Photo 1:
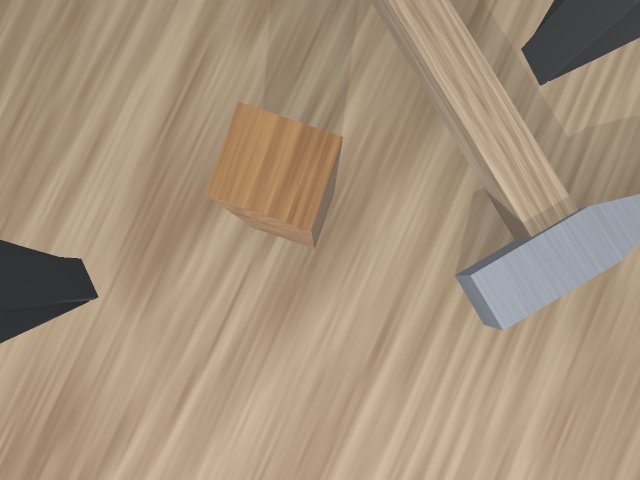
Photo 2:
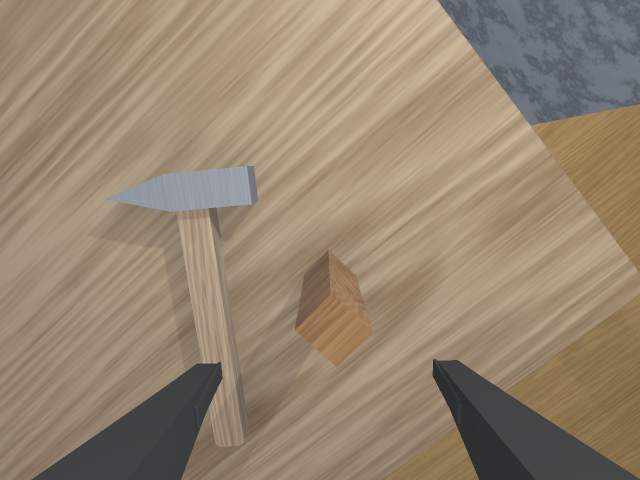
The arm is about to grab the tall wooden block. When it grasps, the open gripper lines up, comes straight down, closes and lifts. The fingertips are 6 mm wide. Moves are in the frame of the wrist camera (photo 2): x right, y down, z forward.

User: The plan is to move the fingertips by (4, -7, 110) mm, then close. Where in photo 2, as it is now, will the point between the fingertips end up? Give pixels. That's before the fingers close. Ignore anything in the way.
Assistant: (330, 298)

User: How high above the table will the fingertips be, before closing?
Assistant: 73 mm

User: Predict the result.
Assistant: It's held firmly, and lifts cleanly.

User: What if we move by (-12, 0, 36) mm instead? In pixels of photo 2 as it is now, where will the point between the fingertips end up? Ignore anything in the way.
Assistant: (299, 341)

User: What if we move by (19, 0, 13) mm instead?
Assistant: (374, 357)
